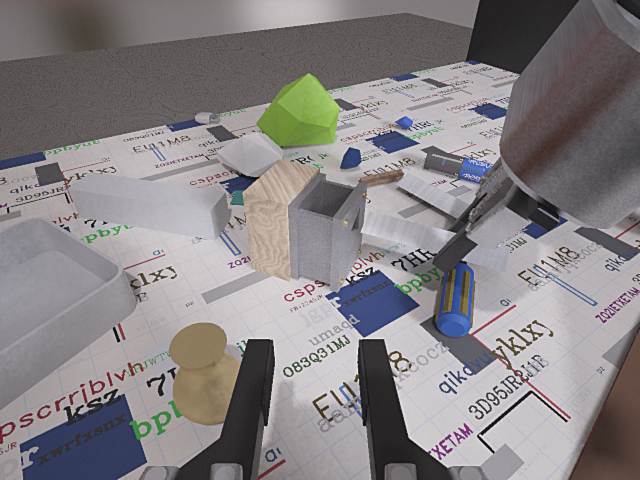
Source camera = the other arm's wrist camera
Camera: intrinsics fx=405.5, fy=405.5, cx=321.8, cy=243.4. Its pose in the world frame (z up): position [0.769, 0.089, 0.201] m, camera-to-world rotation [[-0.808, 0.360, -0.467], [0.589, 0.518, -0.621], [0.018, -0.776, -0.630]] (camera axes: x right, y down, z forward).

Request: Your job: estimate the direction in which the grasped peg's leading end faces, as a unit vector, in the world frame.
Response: [0.50, -0.87, 0.00]
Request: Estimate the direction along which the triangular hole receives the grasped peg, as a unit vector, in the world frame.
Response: [0.50, -0.87, 0.00]
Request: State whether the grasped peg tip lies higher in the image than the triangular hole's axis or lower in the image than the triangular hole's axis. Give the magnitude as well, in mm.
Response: 0 mm
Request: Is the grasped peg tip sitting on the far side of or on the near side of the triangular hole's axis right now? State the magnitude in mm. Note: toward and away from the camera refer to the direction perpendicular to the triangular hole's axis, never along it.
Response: Hard to tell from this view: probably between 5 mm to the near side and 8 mm to the far side. I'd look again from closer, or from another side.
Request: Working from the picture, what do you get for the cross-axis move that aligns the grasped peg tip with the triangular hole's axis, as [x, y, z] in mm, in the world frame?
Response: [-0.1, 0.0, -0.3]
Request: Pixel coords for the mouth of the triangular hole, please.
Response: (356, 222)
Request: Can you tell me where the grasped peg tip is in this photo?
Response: (365, 224)
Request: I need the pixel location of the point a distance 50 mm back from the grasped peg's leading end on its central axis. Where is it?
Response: (441, 244)
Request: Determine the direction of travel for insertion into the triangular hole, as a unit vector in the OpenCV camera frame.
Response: [-0.91, -0.27, 0.30]
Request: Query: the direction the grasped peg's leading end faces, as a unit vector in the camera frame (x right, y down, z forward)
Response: [-0.91, -0.27, 0.30]
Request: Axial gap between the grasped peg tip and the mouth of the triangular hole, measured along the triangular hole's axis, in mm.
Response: 6 mm
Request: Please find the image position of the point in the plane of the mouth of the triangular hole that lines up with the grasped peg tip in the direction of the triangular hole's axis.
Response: (356, 222)
